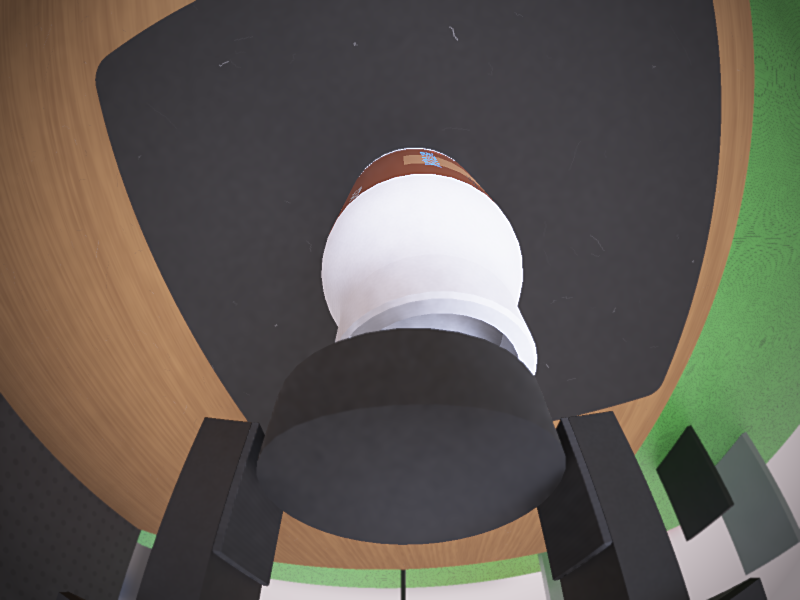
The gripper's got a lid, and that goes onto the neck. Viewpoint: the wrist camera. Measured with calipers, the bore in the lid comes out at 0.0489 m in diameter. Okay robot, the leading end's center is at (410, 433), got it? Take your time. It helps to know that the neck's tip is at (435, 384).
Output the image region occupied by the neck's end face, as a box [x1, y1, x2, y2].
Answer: [333, 298, 533, 441]

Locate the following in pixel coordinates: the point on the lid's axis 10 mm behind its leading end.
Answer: (411, 476)

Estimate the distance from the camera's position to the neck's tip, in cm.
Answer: 7.8 cm

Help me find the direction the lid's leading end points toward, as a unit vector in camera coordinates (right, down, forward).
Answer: [0.00, -0.54, 0.84]

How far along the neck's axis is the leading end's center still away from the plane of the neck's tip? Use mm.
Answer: 13.0 mm

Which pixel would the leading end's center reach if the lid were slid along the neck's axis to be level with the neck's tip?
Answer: (408, 386)
